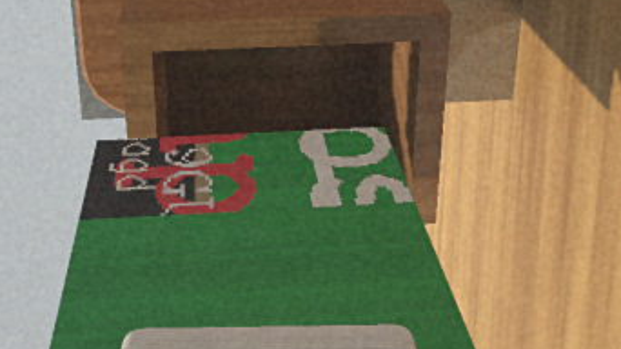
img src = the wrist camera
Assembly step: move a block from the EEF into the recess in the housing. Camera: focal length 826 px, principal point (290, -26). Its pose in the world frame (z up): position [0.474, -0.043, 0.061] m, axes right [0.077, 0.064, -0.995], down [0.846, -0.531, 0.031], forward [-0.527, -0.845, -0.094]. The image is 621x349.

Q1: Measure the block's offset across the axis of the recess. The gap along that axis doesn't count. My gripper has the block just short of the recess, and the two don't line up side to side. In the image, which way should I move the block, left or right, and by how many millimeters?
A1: Right, 7.1 mm

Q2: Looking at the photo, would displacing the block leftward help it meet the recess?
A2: No

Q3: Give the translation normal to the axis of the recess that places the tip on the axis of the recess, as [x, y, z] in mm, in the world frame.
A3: [-3.5, 4.4, -6.5]

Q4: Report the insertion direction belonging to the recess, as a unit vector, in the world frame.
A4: [-0.79, -0.62, 0.00]

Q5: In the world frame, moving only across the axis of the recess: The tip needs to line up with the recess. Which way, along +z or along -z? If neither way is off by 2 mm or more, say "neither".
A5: -z

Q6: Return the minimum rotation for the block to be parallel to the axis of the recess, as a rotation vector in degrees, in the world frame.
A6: [0, 0, -1]

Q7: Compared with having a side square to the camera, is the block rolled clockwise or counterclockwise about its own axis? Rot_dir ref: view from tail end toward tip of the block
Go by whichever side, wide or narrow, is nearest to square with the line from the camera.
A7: clockwise

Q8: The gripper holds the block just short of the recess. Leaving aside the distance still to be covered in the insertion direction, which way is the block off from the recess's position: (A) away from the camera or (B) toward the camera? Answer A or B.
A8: A

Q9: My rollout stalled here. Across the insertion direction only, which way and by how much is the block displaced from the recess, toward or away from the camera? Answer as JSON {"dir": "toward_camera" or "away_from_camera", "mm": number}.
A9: {"dir": "away_from_camera", "mm": 4.9}
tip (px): (244, 219)
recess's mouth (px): (288, 130)
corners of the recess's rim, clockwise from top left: (151, 51), (420, 41), (410, 202), (161, 216)
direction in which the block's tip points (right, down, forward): [-0.10, -0.33, 0.94]
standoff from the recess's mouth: 11.0 mm
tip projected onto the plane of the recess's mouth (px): (240, 169)
